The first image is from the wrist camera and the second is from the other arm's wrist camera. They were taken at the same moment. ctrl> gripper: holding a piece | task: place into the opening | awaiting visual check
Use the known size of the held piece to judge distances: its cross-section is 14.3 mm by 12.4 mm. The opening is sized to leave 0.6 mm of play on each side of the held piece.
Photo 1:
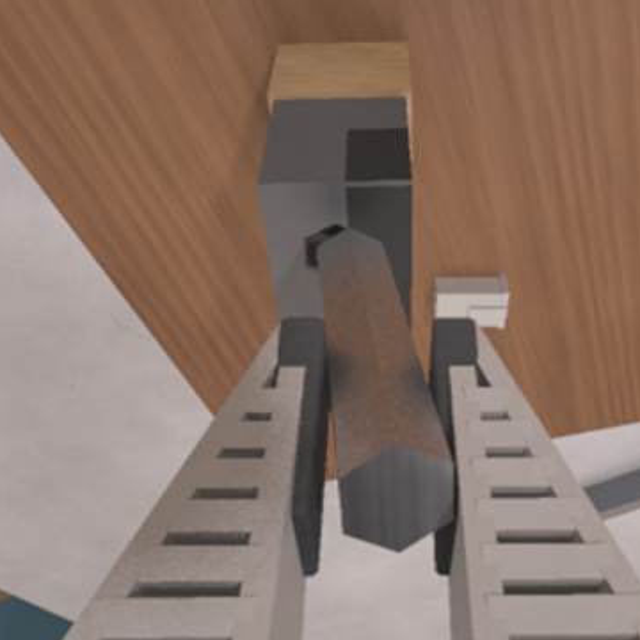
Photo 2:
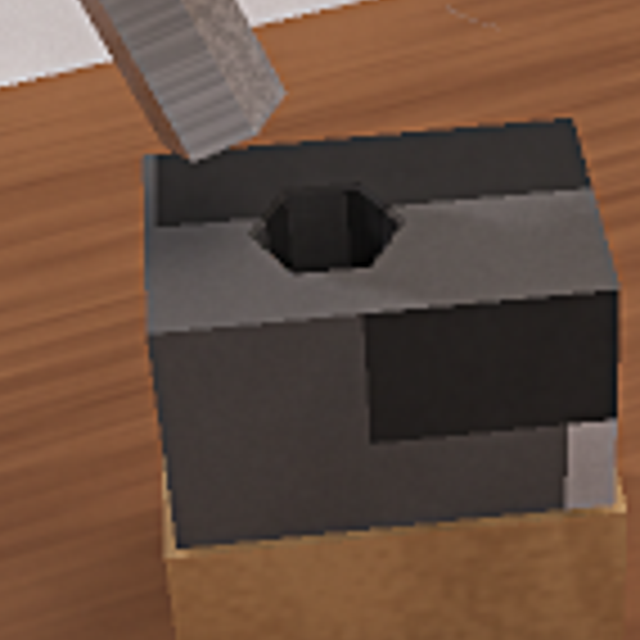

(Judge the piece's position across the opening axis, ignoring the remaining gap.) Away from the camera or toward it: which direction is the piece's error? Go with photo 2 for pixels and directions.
Away from the camera.
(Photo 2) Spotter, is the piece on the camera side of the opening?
No
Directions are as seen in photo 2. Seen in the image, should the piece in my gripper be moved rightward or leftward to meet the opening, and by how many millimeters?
Rightward, 10 mm
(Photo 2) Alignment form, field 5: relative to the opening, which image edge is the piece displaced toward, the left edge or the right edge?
Left edge
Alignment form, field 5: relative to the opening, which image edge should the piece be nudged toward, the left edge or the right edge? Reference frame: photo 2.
Right edge
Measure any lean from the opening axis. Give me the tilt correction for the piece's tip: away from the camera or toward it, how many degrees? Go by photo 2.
Away from the camera, 7°
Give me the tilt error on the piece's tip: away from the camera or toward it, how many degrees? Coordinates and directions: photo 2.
Toward the camera, 7°
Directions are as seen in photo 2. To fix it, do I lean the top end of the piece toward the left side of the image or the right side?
Right side
